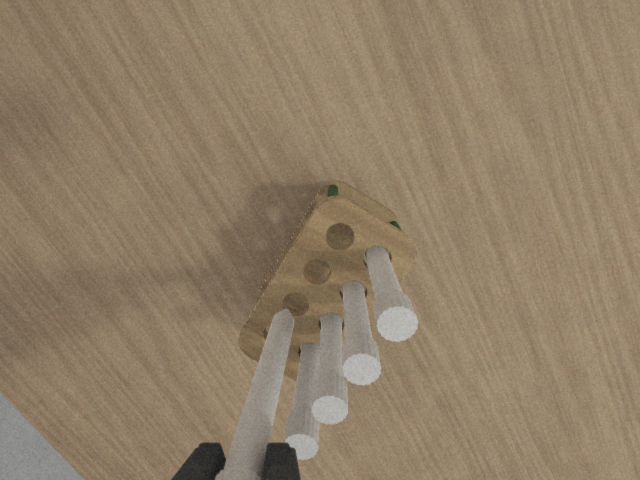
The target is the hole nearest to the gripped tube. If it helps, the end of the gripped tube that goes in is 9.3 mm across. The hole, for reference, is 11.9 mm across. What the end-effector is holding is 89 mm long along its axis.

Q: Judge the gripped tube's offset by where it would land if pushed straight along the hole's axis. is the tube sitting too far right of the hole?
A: no

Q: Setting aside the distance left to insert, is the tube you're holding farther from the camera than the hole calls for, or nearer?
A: Farther

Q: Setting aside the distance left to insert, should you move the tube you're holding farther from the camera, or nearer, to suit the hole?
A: Nearer

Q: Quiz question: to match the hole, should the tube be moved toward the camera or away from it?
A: Toward it
